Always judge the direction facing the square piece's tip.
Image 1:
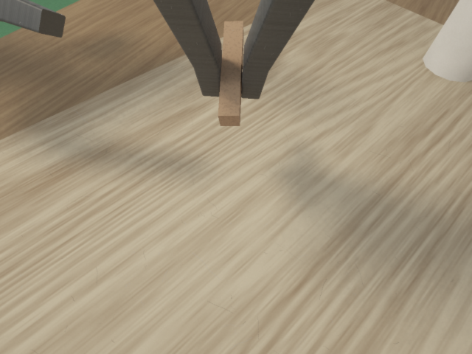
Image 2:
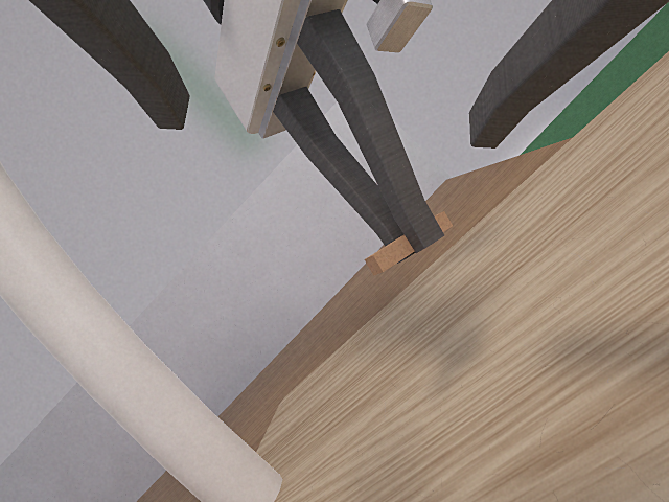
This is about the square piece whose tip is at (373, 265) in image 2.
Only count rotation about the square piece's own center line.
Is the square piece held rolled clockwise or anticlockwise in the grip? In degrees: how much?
clockwise, 4 degrees
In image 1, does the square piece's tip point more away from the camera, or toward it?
away
